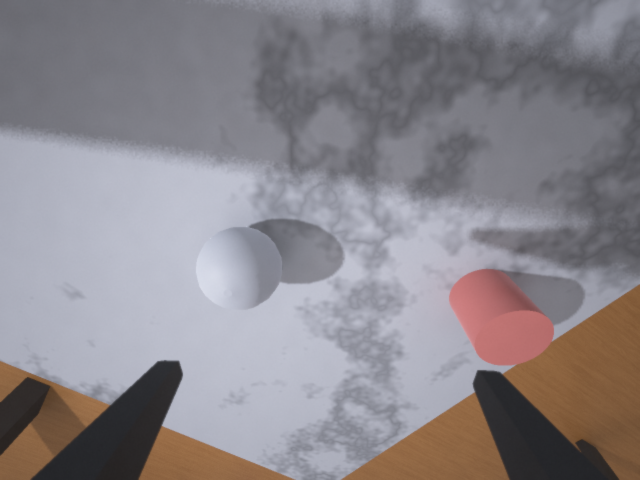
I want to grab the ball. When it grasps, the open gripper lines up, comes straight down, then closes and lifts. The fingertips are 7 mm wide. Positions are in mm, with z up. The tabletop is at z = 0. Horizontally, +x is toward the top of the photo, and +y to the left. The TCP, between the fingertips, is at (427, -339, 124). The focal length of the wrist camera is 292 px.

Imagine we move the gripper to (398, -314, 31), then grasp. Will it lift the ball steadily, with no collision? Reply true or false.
false

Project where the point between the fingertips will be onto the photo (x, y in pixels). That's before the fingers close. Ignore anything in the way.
(287, 275)

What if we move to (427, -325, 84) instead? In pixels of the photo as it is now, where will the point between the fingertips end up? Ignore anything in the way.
(294, 288)

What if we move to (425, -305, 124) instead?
(208, 374)
